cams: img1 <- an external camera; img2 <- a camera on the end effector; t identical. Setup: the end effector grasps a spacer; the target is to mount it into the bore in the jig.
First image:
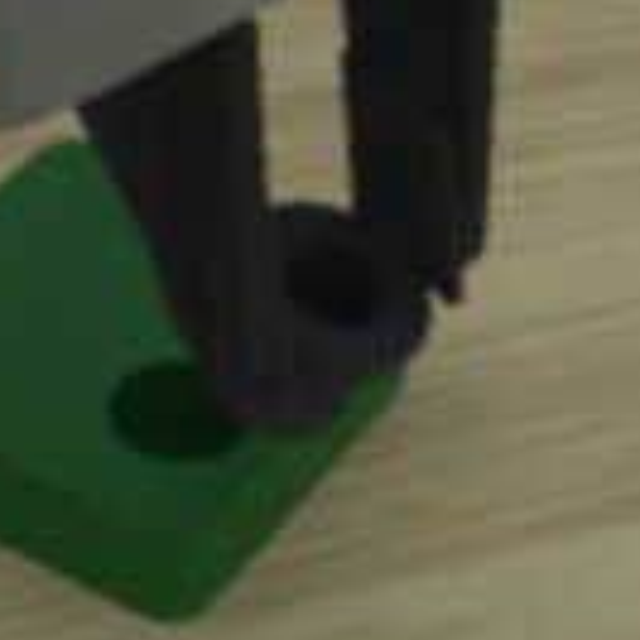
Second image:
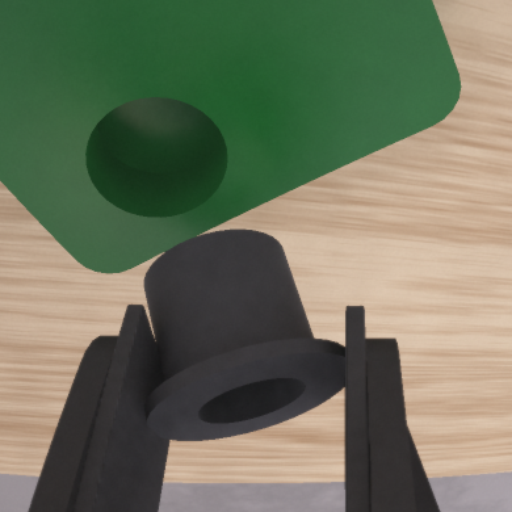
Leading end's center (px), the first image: [277, 376]
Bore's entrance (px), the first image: [181, 409]
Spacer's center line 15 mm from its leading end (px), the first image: [316, 311]
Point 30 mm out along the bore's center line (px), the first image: [190, 251]
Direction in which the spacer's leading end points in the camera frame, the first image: [-0.35, 0.64, 0.69]
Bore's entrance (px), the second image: [156, 161]
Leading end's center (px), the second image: [214, 272]
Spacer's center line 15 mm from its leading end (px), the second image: [240, 361]
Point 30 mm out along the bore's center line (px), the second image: [147, 299]
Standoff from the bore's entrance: 13.1 mm
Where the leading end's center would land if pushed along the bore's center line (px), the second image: [212, 219]
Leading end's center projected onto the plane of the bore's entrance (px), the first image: [271, 443]

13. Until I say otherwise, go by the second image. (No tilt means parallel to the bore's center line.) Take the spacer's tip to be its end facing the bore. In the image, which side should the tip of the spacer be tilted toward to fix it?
Right

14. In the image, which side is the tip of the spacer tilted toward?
Left

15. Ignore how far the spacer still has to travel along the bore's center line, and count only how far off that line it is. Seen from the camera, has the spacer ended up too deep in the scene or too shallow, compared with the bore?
Too deep

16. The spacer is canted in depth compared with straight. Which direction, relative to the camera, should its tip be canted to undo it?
Away from the camera

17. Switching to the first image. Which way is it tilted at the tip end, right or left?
left
